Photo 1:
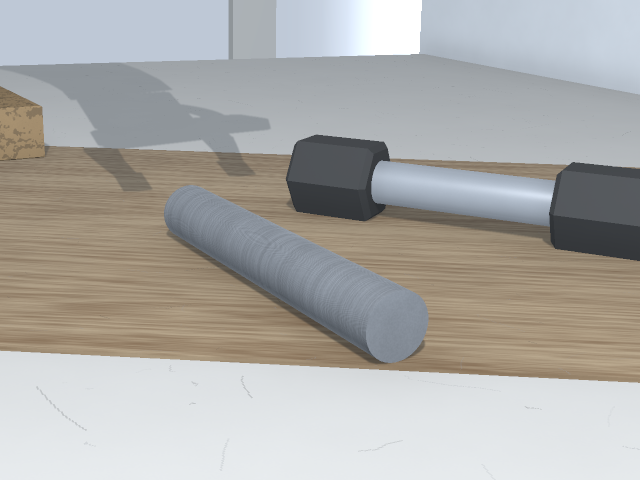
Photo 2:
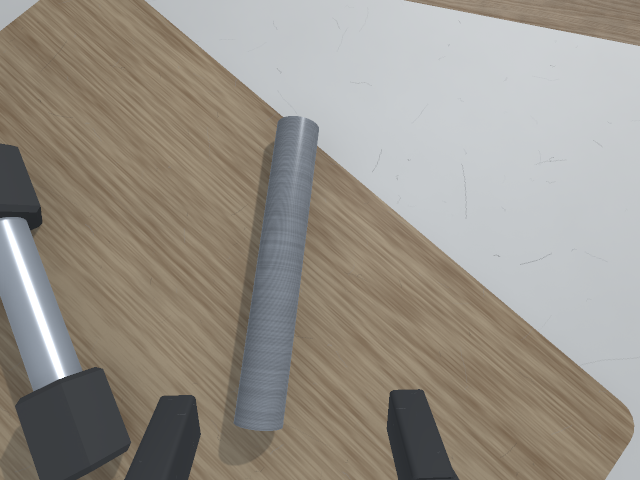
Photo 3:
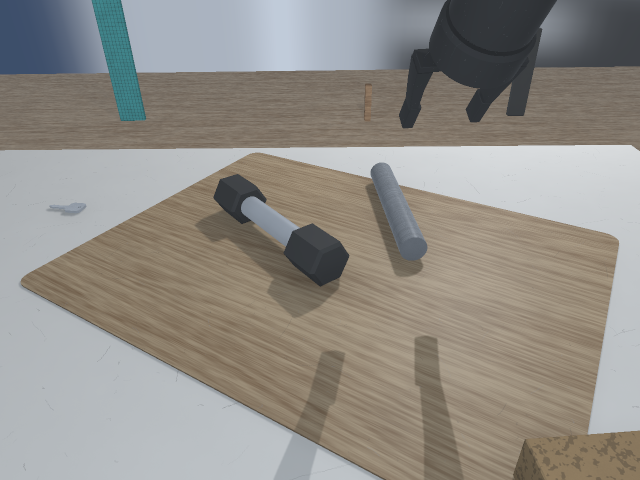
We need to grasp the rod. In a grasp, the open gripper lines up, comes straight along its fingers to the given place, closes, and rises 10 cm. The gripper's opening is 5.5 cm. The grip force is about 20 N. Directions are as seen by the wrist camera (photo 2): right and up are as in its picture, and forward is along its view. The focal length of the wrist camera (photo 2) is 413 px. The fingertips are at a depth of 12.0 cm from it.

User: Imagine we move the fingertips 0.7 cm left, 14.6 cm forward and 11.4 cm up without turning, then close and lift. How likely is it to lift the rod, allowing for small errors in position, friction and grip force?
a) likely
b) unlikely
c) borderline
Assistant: a

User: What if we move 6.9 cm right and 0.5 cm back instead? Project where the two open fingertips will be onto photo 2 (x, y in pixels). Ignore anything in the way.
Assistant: (442, 422) and (636, 417)

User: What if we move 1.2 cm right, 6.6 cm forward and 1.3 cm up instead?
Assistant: (268, 324) and (390, 322)

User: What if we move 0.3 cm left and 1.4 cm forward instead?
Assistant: (202, 397) and (372, 393)

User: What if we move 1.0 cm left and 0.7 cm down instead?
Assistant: (163, 440) and (353, 435)

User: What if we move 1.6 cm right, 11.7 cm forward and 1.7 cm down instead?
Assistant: (287, 358) and (383, 356)

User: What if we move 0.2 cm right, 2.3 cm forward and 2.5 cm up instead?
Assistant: (223, 313) and (381, 310)

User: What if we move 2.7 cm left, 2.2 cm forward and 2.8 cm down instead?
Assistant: (139, 470) and (300, 465)
